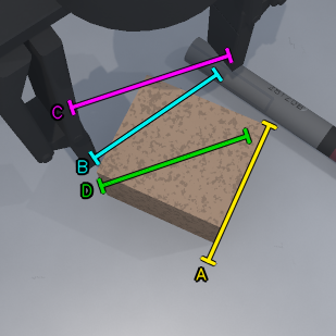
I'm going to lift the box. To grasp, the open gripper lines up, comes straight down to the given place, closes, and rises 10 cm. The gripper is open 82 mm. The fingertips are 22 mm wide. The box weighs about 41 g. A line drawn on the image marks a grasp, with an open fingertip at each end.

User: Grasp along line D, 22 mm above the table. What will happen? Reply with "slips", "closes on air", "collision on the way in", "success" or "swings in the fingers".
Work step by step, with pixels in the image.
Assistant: Open fingertips: [101, 185] and [247, 135]
Way in: a finger hits the box at [251, 118].
Answer: collision on the way in
